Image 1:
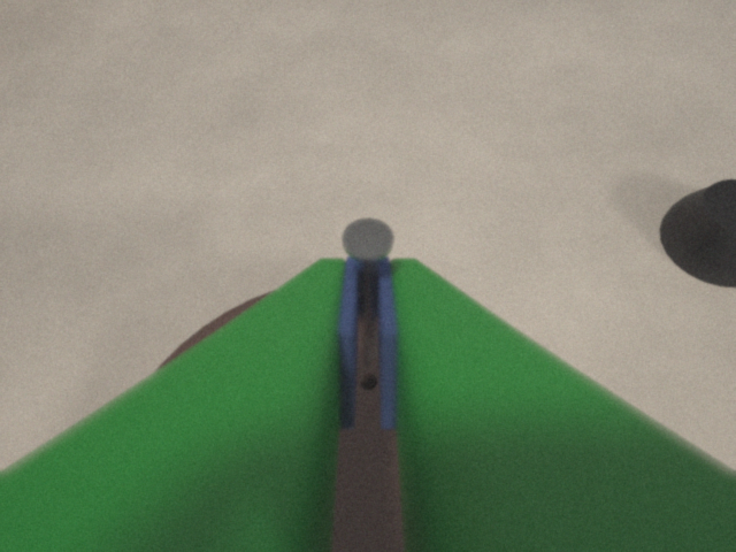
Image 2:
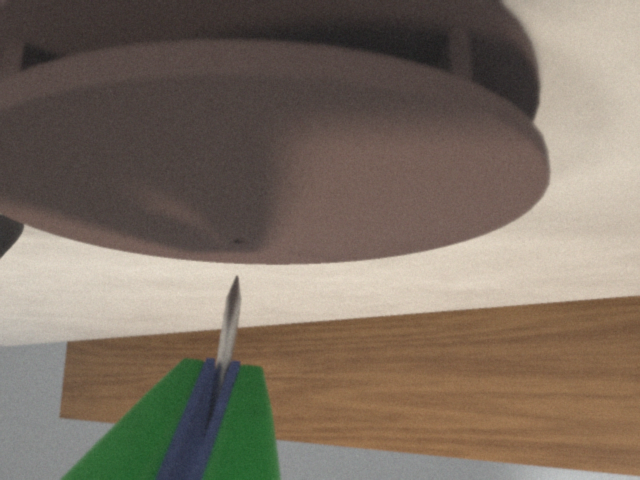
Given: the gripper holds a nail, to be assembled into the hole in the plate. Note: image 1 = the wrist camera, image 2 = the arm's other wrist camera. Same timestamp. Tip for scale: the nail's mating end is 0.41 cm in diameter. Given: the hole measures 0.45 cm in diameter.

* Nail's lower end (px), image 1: (368,366)
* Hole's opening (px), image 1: (369,381)
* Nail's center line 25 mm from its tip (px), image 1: (368,313)
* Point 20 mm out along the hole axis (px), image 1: (359,345)
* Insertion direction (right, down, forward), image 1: [0.11, 0.56, 0.82]
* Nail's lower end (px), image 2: (237,275)
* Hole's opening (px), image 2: (241,241)
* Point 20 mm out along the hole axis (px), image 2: (238,317)
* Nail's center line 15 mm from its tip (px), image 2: (229,333)
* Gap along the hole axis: 9.1 mm
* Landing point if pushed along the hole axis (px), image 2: (238,241)
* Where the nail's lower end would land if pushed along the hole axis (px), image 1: (371,381)
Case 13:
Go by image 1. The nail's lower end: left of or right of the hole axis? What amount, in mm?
0.7 mm right
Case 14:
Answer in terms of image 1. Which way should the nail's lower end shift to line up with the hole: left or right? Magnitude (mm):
0.7 mm left
